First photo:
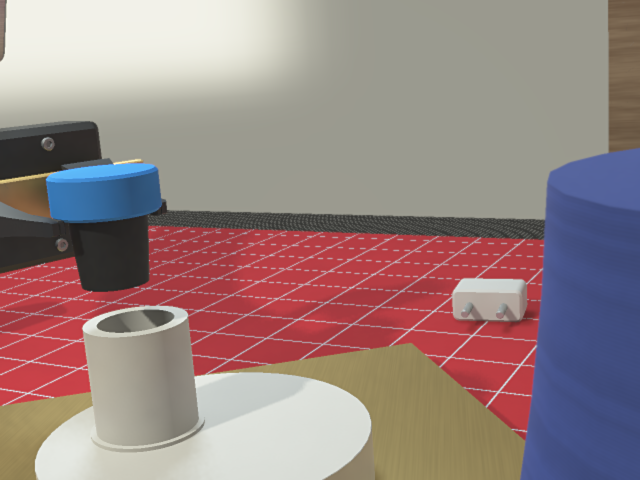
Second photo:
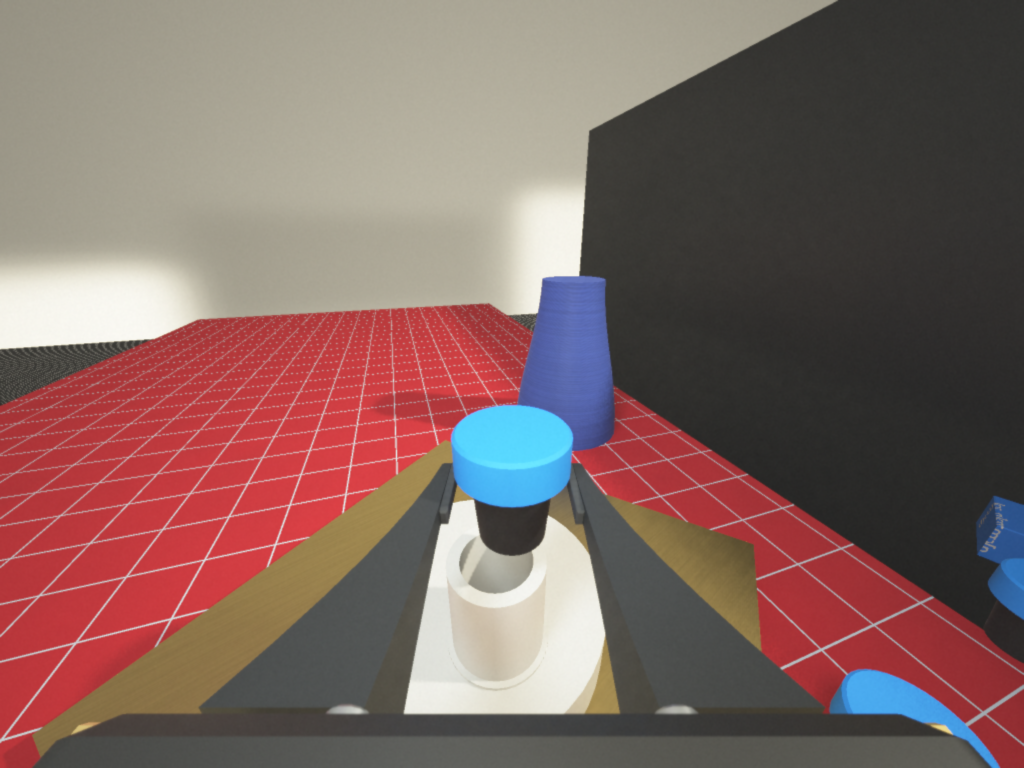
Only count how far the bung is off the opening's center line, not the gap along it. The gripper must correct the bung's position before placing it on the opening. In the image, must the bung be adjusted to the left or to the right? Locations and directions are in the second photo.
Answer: To the left
